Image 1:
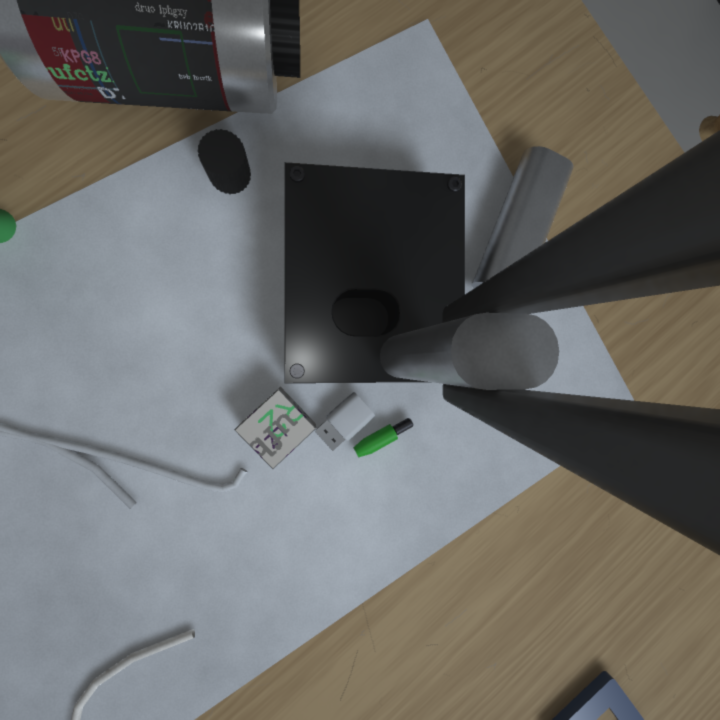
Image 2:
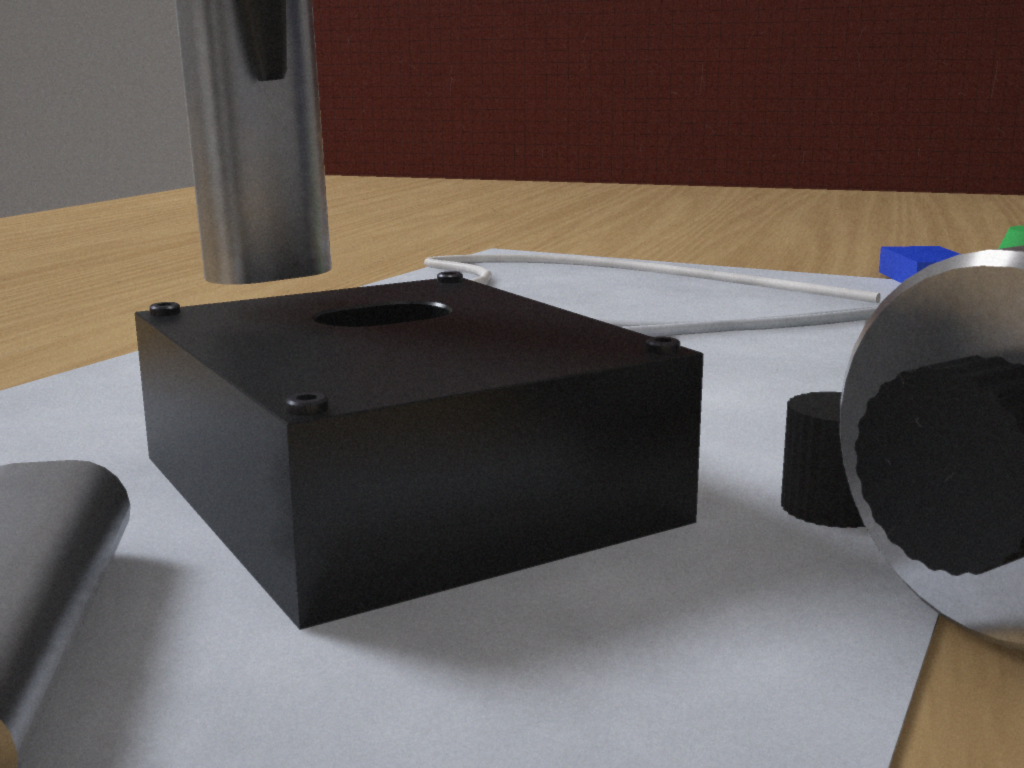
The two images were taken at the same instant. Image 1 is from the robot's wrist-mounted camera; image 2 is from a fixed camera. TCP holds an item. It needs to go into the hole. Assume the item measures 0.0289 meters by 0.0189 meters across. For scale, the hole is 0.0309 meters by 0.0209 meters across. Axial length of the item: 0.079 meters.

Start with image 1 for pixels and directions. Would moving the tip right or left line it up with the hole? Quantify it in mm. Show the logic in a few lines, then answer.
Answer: Tip at (411, 356), hole at (366, 312)
Gap along the axis ≈ 7.8 mm
Pushed straight in, it lands at (407, 356)
Its miss has a component of 40.6 px right
Scale that way ≈ 2.15 px/mm
Offset = 40.6 / 2.15 = 18.9 mm
Answer: Left, 18.9 mm
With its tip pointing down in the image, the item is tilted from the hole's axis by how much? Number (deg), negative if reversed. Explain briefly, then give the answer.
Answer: Tip at (411, 356)
50 mm back along its center line: (458, 353)
If it were straight, that would be at (454, 354)
The difference has a component of 0.7 px up in the image
At about 3.14 px/mm, that's 0.7 / 3.14 = 0.2 mm
Its back end leans asin(0.2 / 50) = 0° that way
Answer: 0
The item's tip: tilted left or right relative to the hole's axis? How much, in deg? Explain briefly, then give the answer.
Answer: Tip at (411, 356)
50 mm back along its center line: (458, 353)
If it were straight, that would be at (454, 354)
The difference has a component of 3.9 px right
At about 3.01 px/mm, that's 3.9 / 3.01 = 1.3 mm
Its back end leans asin(1.3 / 50) = 1° that way, so its tip points left
Answer: Left, 1°
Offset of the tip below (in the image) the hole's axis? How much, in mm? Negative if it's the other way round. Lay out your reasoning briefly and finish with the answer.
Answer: Tip at (411, 356), hole at (366, 312)
Gap along the axis ≈ 7.8 mm
Pushed straight in, it lands at (407, 356)
Its miss has a component of 43.9 px down in the image
Scale that way ≈ 2.19 px/mm
Offset = 43.9 / 2.19 = 20.0 mm
Answer: 20.0
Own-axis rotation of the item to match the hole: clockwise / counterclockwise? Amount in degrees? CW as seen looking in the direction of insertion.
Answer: 0°
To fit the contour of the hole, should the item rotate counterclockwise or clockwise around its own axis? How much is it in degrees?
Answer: 0°
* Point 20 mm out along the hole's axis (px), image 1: (374, 306)
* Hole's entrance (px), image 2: (383, 313)
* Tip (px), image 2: (269, 273)
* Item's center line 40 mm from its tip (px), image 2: (252, 91)
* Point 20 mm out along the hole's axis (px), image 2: (379, 223)
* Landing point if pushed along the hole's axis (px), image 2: (271, 307)
